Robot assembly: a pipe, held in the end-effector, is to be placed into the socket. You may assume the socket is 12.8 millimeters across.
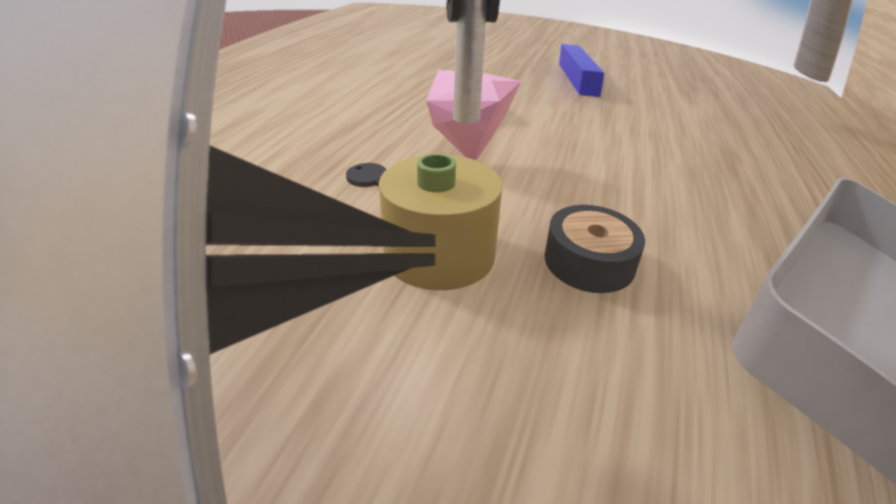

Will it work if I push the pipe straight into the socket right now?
Not yet. Shift the pipe 12 mm to the left and 22 mm toward the viewer. Then push it straight in.
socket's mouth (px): (436, 161)
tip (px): (466, 118)
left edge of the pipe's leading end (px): (452, 117)
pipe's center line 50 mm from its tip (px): (471, 9)
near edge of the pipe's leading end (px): (466, 123)
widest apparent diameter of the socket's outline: 30 px
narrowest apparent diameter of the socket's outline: 13 px
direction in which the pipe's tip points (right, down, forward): [-0.04, 0.80, 0.60]

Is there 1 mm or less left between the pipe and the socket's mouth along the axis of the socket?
no
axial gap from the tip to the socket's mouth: 11 mm
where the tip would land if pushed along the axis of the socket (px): (465, 140)
